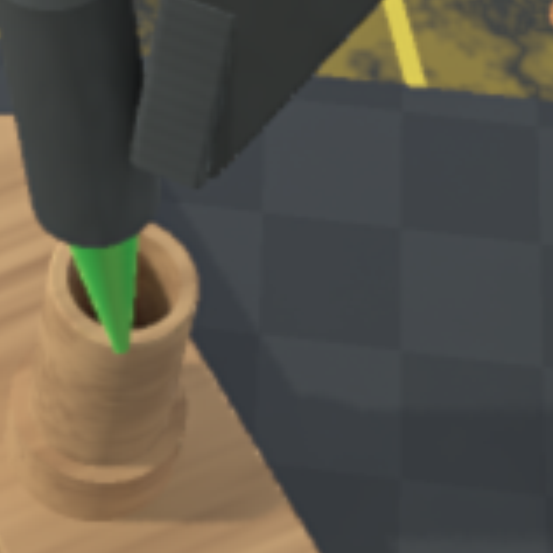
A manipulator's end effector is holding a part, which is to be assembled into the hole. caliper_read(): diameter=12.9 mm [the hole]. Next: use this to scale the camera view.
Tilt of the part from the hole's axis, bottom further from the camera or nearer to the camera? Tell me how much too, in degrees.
2 degrees nearer
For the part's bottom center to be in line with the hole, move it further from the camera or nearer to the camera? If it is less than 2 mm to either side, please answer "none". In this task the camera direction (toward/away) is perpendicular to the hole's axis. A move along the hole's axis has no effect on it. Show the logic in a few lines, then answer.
Bottom at x=121, y=347, hole at x=123, y=279
Gap along the axis ≈ 0.8 mm
Pushed straight in, it lands at x=120, y=350
Its miss has a component of 69.5 px nearer to the camera
Scale that way ≈ 7.87 px/mm
Offset = 69.5 / 7.87 = 8.8 mm
Answer: Further
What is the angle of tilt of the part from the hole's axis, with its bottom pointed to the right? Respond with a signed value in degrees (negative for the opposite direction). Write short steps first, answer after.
Bottom at x=121, y=347
50 mm back along its center line: x=75, y=73
If it were straight, that would be at x=172, y=105
The difference has a component of 101.5 px to the left
At about 10.05 px/mm, that's 101.5 / 10.05 = 10.1 mm
Its rear end leans asin(10.1 / 50) = 12° that way, so its bottom points to the right
Answer: +12
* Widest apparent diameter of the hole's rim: 116 px
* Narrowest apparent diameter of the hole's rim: 99 px
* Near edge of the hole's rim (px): x=113, y=329
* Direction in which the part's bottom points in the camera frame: [0.18, 0.69, 0.70]
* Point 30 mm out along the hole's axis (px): x=152, y=138
